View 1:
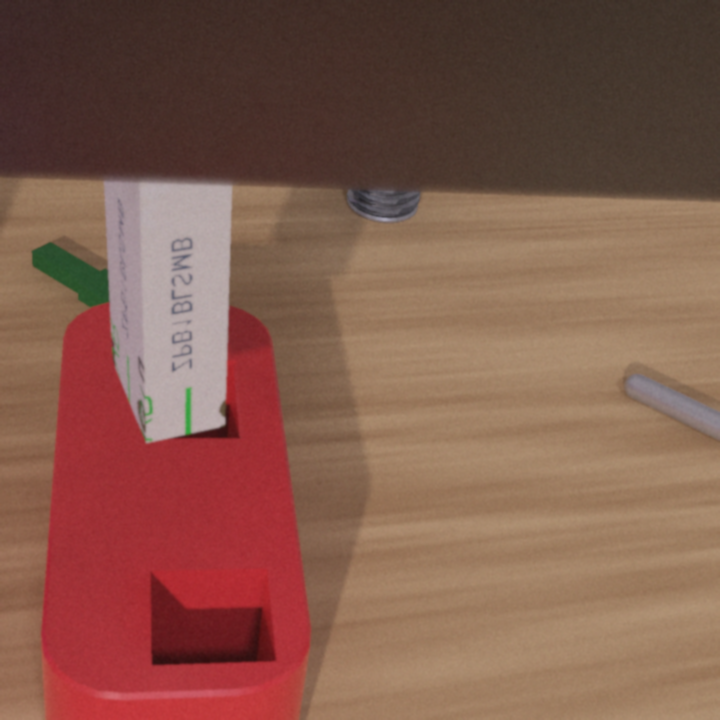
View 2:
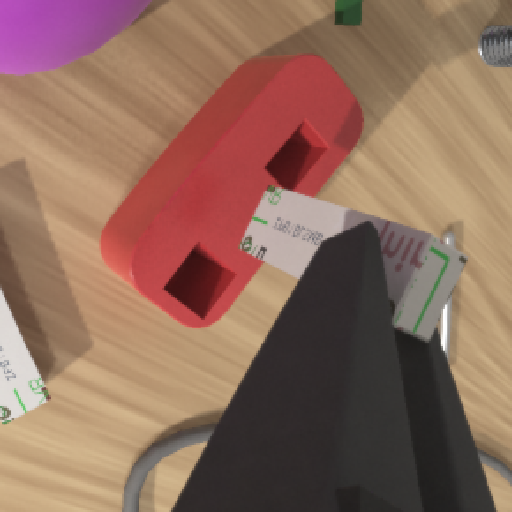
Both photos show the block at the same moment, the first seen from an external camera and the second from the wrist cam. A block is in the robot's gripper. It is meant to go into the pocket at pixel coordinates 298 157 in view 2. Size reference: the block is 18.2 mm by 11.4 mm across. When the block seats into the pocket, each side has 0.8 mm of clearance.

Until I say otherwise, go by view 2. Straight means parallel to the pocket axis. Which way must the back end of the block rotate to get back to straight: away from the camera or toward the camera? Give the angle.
Away from the camera, 3°
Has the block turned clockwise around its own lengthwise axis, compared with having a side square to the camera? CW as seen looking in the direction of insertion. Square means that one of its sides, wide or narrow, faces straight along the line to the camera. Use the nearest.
yes
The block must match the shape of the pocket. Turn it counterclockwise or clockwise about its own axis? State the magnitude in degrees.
15° clockwise
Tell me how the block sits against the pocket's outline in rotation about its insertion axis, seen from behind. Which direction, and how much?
Counterclockwise, 15 degrees
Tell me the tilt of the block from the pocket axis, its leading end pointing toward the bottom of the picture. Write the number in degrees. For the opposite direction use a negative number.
-1
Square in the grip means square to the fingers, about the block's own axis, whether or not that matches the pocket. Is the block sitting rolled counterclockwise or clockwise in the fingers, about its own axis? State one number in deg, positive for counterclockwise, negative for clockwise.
15
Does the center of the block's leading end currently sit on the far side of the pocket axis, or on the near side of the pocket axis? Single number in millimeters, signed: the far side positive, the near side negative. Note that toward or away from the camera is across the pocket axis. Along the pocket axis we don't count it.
-18
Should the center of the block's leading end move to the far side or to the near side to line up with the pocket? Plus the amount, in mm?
18 mm to the far side
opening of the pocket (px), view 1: (199, 398)
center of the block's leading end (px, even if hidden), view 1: (167, 395)
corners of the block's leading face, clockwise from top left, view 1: (117, 365), (183, 352), (219, 427), (149, 442)
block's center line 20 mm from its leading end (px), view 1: (166, 285)
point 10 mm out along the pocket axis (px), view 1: (201, 352)
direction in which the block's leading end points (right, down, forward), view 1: [-0.09, 0.76, 0.65]
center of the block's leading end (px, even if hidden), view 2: (269, 224)
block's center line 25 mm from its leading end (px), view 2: (317, 243)
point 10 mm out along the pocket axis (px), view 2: (316, 160)
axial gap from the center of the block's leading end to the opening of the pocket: 23 mm
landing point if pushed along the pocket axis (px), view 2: (230, 210)
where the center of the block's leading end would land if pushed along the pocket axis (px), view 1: (163, 508)
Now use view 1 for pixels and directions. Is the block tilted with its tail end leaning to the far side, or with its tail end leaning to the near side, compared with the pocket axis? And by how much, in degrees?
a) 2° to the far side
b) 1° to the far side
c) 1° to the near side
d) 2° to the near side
d
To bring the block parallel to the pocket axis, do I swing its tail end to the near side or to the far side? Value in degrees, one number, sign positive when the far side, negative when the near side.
2
